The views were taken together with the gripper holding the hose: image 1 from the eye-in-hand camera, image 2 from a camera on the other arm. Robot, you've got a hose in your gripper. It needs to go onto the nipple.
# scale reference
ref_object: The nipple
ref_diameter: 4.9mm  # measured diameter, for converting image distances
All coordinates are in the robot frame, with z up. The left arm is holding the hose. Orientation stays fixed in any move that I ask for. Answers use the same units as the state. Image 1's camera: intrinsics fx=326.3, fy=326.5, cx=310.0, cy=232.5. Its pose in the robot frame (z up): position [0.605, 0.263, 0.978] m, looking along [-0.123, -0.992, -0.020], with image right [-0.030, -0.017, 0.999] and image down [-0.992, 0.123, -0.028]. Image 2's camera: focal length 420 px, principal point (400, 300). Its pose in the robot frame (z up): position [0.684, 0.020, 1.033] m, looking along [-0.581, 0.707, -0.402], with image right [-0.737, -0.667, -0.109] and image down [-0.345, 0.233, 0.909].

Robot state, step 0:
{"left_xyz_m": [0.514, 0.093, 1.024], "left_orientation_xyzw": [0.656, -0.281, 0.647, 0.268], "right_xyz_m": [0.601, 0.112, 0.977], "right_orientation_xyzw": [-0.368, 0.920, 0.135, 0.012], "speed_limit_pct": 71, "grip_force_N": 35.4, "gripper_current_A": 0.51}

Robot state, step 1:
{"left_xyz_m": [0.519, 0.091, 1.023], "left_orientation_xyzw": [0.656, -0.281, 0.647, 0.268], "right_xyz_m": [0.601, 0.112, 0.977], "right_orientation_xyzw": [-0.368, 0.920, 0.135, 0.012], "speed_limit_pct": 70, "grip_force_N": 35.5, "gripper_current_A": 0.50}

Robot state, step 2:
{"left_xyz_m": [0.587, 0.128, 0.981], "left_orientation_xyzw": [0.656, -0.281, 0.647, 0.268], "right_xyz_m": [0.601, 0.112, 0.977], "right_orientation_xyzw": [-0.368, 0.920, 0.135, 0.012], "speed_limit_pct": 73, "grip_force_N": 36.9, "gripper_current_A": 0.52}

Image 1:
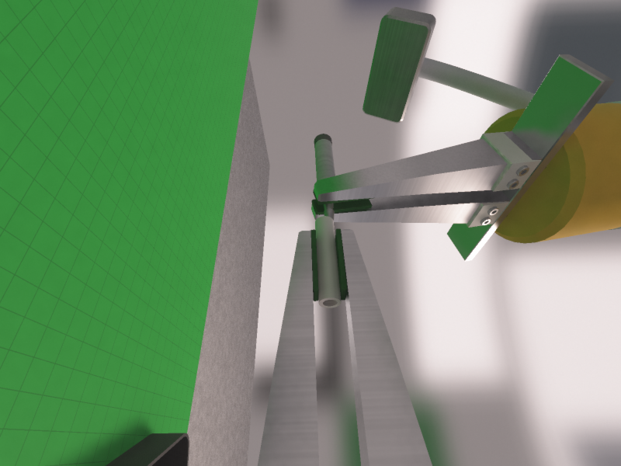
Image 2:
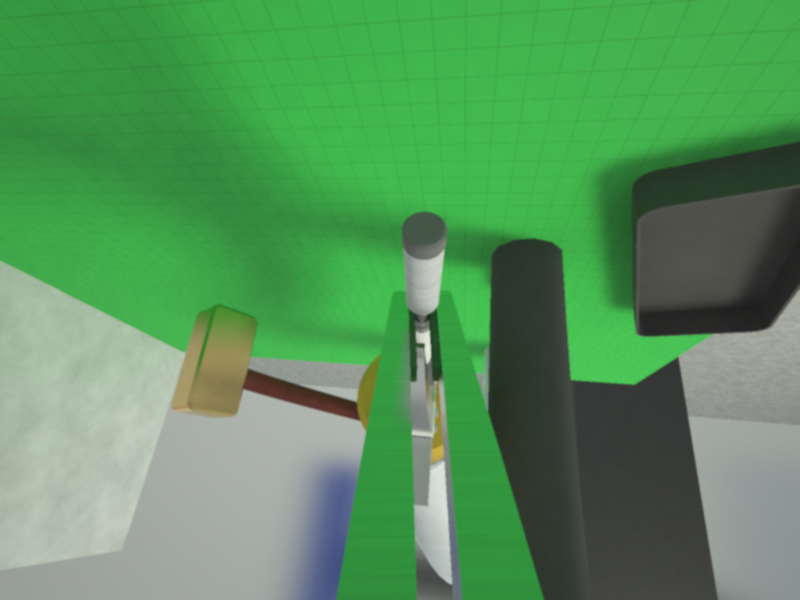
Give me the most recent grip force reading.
36.9 N
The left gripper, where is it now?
[0.587, 0.128, 0.981]
